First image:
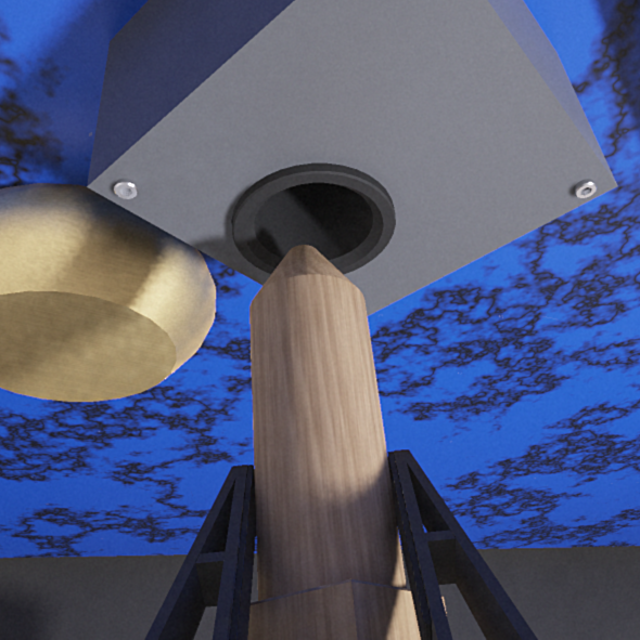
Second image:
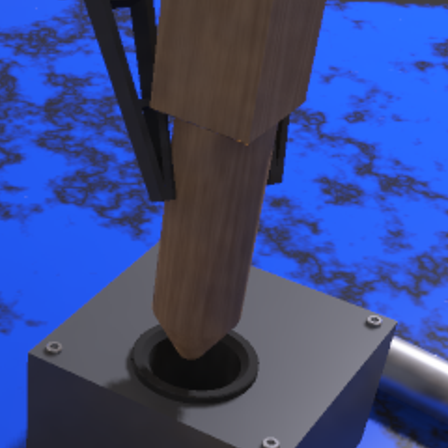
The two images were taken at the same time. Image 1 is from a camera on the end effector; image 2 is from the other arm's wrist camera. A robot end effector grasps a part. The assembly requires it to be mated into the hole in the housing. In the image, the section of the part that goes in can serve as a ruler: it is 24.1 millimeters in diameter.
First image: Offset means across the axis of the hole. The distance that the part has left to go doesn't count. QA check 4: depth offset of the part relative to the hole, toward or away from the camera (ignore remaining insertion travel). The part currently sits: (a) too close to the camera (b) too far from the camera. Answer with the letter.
b

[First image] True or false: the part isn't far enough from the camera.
False

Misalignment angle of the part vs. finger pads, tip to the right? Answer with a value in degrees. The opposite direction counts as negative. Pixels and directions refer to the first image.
0

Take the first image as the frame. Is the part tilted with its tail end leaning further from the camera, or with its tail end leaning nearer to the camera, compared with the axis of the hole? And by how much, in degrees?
further, 1 degree

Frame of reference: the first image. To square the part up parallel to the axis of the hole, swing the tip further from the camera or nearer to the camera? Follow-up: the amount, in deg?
further, 1 degree
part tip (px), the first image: (302, 254)
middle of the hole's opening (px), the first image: (314, 232)
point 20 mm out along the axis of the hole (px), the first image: (322, 307)
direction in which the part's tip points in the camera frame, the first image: [-0.08, -0.84, 0.53]
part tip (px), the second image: (190, 352)
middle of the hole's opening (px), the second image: (195, 356)
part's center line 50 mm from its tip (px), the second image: (215, 190)
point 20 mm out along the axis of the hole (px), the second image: (204, 297)
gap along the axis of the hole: 3.9 mm
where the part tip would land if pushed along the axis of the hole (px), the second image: (188, 363)
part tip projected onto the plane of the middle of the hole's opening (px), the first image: (301, 240)
